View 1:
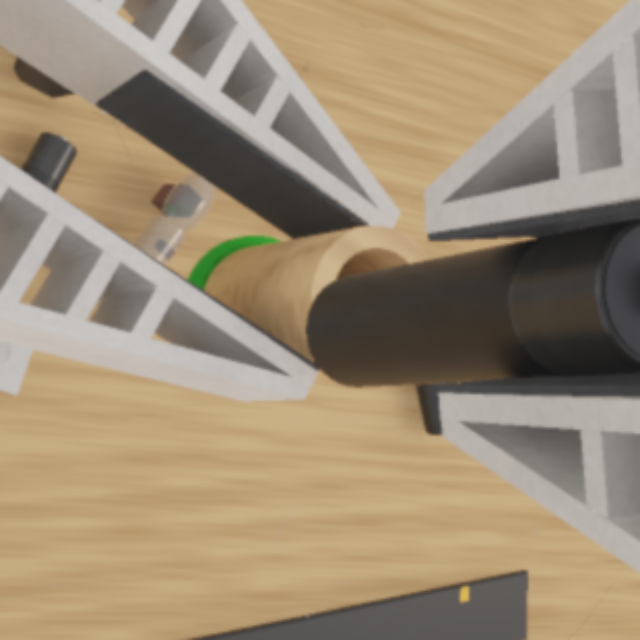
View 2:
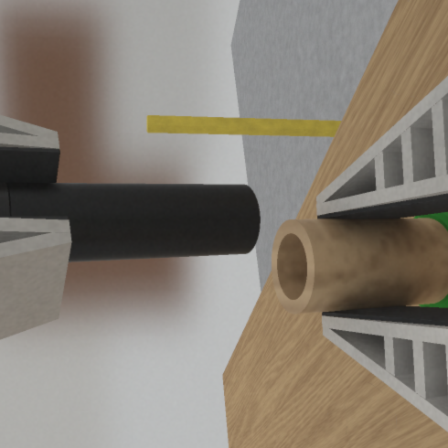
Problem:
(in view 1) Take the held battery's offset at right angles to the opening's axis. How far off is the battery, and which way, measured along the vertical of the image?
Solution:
2.8 mm toward the bottom

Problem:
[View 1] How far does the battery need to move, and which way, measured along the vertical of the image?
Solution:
2.8 mm toward the top

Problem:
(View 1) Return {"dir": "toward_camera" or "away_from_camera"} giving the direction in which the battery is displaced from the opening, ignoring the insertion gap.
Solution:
{"dir": "toward_camera"}

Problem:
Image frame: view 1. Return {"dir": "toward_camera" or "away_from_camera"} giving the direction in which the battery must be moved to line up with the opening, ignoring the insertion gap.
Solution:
{"dir": "away_from_camera"}

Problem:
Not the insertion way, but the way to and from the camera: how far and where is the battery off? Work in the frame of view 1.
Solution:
8.9 mm too close to the camera

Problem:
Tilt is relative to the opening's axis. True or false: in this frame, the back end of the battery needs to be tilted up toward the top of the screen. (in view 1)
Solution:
False
